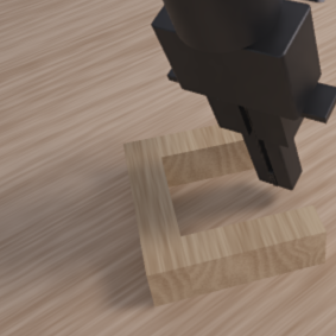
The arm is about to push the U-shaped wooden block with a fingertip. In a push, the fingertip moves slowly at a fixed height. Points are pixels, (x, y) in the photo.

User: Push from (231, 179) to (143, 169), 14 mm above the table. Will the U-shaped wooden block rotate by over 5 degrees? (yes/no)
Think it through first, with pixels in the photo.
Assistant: In the photo, it goes mostly left.
The center of mass is at (202, 203).
The push's line passes above the center of mass.
Pushing left, above the center of mass, turns it counterclockwise.
Answer: yes
